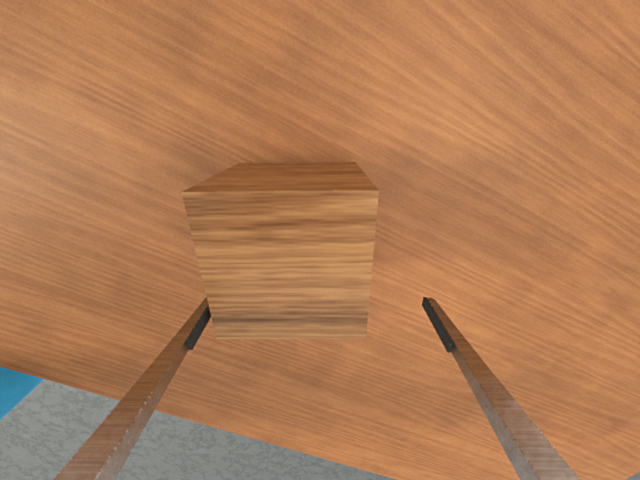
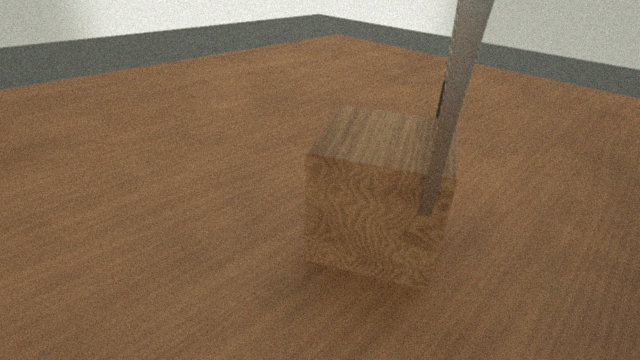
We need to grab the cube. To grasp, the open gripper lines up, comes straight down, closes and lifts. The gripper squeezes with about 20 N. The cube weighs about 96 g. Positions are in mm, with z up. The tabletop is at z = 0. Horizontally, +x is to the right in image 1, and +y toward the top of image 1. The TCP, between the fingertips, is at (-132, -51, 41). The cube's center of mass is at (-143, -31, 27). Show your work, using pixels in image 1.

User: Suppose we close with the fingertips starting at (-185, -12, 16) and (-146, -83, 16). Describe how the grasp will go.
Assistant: Open fingertips: (195, 188) and (294, 318)
Their height above the table: 16 mm
Way in: clear.
The fingers overlap it by 38 mm from their tips.
They meet a corner or a slope.
That's too steep for friction to hold.
Answer: It slips out as the fingers close.
